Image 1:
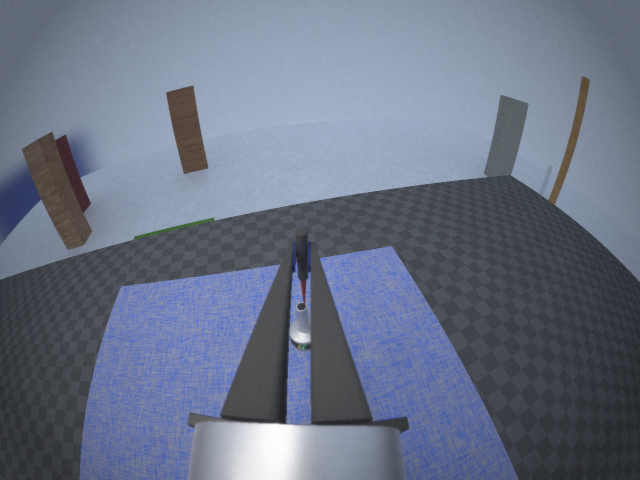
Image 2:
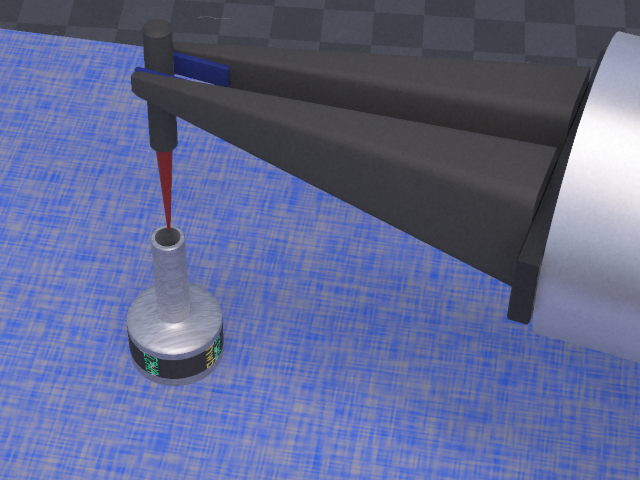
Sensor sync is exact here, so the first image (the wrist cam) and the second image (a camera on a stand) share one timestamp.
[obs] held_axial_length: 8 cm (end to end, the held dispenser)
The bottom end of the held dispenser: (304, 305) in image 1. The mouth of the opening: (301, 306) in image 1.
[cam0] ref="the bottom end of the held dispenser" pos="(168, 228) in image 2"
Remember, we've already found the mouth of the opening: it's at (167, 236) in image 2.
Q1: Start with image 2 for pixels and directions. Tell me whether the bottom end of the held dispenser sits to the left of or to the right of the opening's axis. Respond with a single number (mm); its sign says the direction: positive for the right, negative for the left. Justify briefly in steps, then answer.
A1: Tip at (168, 228), opening at (167, 236)
Gap along the axis ≈ 1.0 mm
Pushed straight in, it lands at (169, 230)
Its miss has a component of 1.8 px to the right
Scale that way ≈ 3.2 px/mm
Offset = 1.8 / 3.2 = 0.6 mm
So: 0.6
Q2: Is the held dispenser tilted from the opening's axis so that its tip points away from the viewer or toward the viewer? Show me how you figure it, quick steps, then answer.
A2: If it were straight, the held dispenser would be seen about 43° from end-on
It's seen about 45° from end-on
Its rear end leans 45 - 43 = 2° away from the viewer, so its tip points toward the viewer
So: Toward
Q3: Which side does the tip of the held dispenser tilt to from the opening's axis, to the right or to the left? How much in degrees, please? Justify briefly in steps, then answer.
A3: Tip at (168, 228)
50 mm back along its center line: (161, 107)
If it were straight, that would be at (159, 111)
The difference has a component of 2.7 px to the right
At about 3.45 px/mm, that's 2.7 / 3.45 = 0.8 mm
Its rear end leans asin(0.8 / 50) = 1° that way, so its tip points to the left
So: 1° left
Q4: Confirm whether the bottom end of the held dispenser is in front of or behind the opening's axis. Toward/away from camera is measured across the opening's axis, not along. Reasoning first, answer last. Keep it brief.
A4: Image 2: tip at (168, 228), opening at (167, 236)
Image 1: tip at (304, 305), opening at (301, 306)
Let g be the gap along the axis, d the offset away from image 2's camera, and s the offset to the right in image 2
s ≈ 0.6 mm
In image 2 it looks 2.6 mm out along the axis: 0.68 g + 0.74 d = 2.6
In image 1 it looks 2.6 mm across the axis (right is positive): 0.93 d + 0.36 s = 2.6
Solving: g = 1.0 mm, d = 2.6 mm
So: Behind
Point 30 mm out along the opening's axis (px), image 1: (298, 283)
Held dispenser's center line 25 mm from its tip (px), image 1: (303, 286)
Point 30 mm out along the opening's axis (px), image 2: (162, 169)
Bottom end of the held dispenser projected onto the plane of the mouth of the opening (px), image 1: (304, 305)
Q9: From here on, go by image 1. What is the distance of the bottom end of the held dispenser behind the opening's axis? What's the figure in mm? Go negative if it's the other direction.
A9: 0.4
